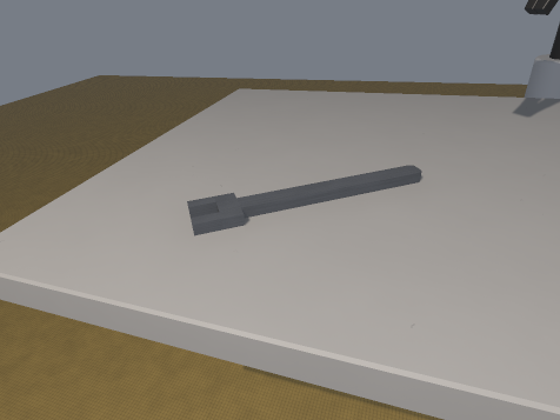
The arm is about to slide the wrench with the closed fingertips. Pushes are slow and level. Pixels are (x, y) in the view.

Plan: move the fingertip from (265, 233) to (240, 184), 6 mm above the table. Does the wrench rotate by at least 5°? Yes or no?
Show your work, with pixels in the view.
In the view, it goes mostly up.
The center of mass is at (301, 195).
The push's line passes left of the center of mass.
Pushing up, left of the center of mass, turns it clockwise.
Answer: Yes
